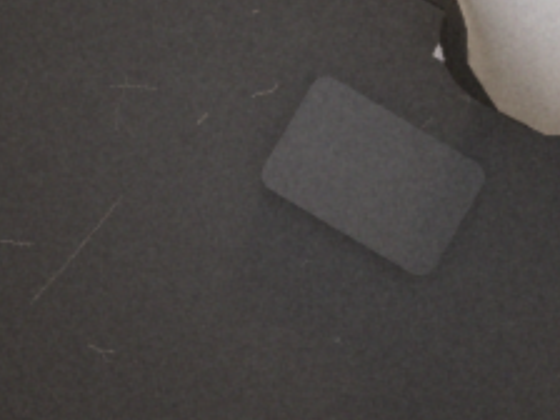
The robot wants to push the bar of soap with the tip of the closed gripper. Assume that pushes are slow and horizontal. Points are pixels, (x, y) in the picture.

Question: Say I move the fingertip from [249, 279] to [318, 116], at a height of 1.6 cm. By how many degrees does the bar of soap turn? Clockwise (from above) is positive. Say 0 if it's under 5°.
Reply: 41
